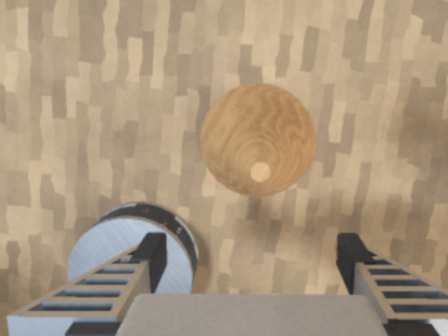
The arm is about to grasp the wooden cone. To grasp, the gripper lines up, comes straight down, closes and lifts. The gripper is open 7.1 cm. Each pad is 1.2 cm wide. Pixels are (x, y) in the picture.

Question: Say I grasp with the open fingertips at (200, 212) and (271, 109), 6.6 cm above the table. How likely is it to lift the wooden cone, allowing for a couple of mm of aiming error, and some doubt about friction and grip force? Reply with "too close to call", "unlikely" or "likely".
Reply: too close to call
